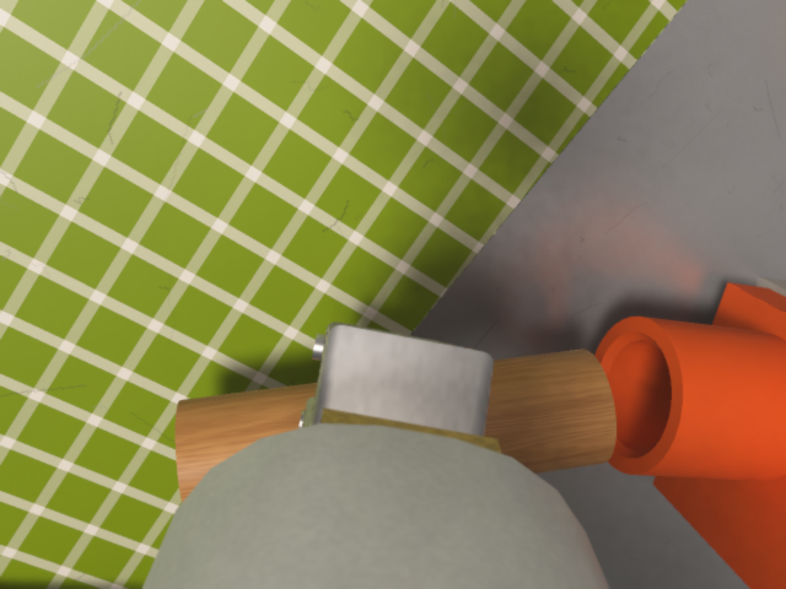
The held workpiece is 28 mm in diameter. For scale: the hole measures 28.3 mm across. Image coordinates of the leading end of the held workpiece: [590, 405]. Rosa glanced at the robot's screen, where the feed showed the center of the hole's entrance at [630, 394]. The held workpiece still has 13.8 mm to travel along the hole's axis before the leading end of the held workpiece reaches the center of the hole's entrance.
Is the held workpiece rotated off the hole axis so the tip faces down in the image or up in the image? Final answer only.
up
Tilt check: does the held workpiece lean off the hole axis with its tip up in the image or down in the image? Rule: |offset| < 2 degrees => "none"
up
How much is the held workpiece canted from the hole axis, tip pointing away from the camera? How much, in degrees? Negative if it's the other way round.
-9
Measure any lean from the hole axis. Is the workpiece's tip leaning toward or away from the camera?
It's leaning toward the camera.
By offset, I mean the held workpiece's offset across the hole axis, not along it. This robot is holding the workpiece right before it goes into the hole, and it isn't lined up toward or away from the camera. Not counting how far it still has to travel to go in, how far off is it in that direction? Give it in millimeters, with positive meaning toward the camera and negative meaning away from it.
+4 mm
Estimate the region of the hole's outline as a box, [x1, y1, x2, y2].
[599, 339, 665, 450]
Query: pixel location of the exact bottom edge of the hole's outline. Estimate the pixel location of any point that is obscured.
[627, 450]
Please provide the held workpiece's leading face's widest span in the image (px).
116 px
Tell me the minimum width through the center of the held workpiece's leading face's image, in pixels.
44 px
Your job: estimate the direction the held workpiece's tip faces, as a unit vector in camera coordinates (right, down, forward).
[0.98, -0.11, 0.15]
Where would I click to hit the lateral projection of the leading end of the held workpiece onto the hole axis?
[582, 390]
